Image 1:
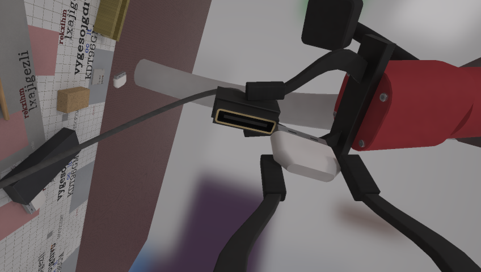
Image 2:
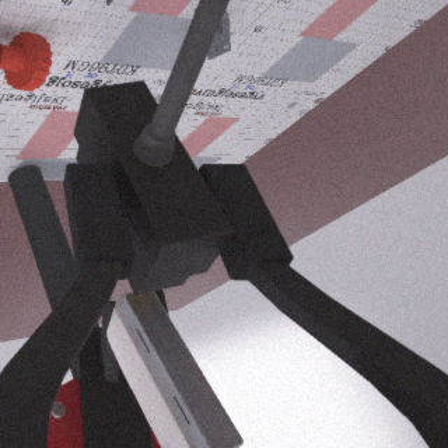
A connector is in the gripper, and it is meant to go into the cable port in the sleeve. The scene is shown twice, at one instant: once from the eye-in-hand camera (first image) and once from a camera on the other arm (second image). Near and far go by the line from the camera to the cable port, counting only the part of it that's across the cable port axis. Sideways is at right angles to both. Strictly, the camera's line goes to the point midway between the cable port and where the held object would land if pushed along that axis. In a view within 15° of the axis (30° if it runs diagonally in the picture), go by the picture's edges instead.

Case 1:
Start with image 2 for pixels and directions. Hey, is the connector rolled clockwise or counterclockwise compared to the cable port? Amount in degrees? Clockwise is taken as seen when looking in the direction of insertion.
7° clockwise
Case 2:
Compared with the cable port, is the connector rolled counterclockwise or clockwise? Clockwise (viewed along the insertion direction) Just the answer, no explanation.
clockwise
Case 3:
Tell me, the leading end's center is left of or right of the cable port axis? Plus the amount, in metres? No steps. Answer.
0.0238 m right
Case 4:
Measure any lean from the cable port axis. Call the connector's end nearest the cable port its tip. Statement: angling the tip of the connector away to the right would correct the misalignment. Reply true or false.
true
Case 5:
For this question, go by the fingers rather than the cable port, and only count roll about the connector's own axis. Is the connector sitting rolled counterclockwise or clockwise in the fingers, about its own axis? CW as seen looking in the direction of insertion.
clockwise
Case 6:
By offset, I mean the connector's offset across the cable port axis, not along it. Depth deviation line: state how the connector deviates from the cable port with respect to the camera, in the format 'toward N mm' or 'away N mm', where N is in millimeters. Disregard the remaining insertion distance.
toward 20.9 mm
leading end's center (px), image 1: [299, 136]
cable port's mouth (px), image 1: [245, 121]
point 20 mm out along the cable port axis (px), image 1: [246, 142]
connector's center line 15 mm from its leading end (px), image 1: [305, 154]
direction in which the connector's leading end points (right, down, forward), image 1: [-0.01, -0.64, 0.77]
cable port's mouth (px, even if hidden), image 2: [124, 215]
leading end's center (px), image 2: [179, 362]
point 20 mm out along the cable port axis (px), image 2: [107, 257]
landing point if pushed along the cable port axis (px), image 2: [185, 355]
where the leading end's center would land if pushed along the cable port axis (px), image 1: [297, 132]
